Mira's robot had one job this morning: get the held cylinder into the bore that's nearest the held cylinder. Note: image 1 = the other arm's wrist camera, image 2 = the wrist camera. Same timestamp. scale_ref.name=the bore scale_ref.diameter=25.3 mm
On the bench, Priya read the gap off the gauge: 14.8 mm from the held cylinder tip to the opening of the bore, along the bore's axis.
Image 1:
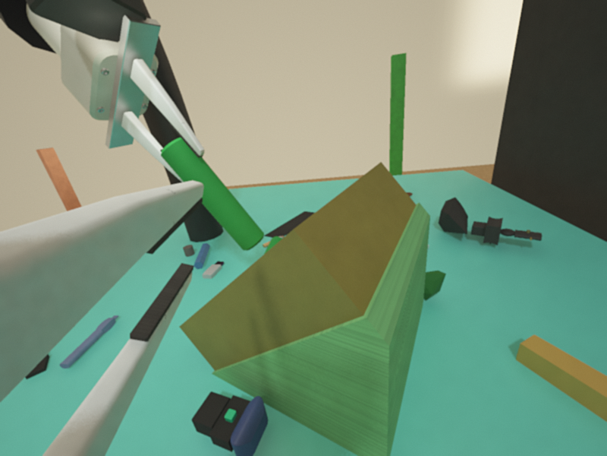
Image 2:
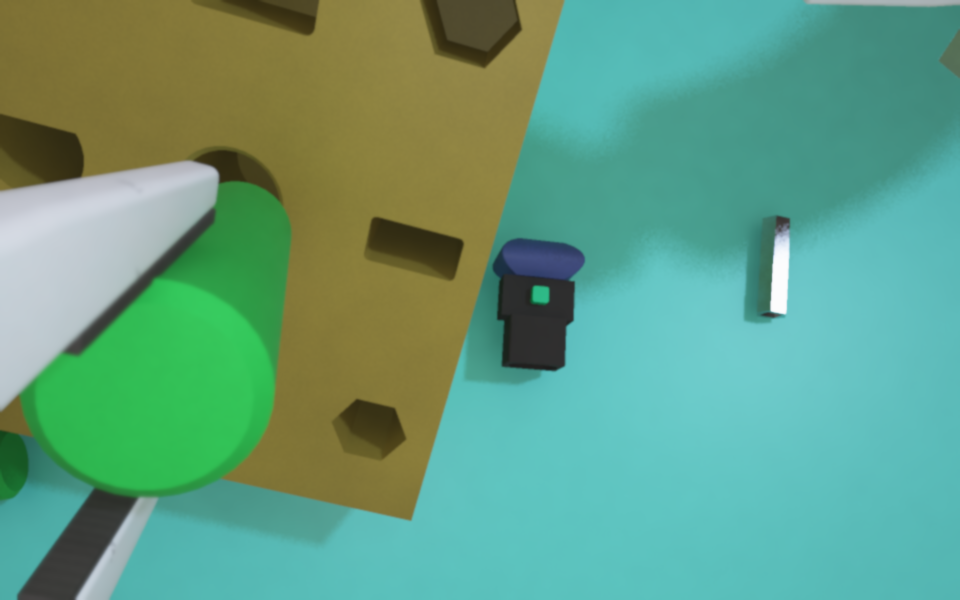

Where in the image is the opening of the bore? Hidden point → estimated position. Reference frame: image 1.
(271, 251)
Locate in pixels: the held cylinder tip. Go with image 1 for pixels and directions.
(254, 243)
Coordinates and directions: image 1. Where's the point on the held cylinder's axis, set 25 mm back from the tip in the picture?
(236, 221)
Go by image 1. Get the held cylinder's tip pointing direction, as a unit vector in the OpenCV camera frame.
[0.58, 0.76, 0.29]
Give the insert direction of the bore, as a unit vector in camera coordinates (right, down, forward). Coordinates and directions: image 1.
[0.63, 0.77, 0.00]
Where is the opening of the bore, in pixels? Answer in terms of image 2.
(228, 201)
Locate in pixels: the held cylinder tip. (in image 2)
(239, 231)
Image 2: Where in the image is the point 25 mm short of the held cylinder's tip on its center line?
(228, 251)
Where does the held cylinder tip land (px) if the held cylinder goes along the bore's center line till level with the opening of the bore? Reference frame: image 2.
(259, 212)
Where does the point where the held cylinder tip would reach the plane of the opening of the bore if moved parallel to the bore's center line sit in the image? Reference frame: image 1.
(265, 255)
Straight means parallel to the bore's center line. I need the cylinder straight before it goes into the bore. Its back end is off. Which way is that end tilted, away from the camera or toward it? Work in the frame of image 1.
Toward the camera.
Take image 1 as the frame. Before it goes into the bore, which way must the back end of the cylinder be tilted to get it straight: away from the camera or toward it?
The back end must be tilted 17° away from the camera.
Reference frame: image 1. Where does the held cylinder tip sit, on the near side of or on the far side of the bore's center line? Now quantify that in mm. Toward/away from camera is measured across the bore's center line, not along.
4.5 mm to the near side
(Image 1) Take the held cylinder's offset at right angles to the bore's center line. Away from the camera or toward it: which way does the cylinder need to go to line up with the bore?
away
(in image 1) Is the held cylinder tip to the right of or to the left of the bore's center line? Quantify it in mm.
6.6 mm left
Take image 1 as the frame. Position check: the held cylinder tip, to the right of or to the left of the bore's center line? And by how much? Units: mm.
6.6 mm left
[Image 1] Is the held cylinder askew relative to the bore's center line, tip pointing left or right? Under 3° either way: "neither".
neither
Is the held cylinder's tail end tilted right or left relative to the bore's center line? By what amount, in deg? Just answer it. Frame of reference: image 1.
1° left
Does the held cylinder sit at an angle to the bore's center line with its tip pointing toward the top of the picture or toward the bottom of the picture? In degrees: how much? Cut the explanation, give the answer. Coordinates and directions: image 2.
9° down
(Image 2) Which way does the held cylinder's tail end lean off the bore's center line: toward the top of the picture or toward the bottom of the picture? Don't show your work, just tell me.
Up
